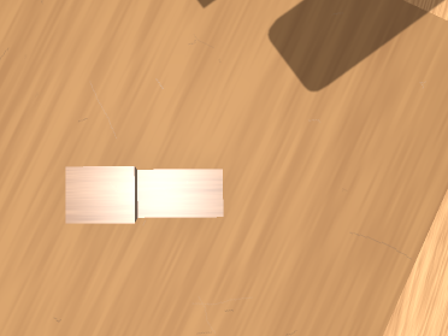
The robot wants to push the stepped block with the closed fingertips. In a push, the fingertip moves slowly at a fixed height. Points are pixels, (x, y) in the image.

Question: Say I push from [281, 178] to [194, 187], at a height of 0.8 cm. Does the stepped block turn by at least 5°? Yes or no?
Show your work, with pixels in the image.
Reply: In the image, it goes mostly left.
The center of mass is at [123, 193].
The push's line passes through the center of mass.
Pushing left, through the center of mass, slides it with almost no turn.
Answer: No
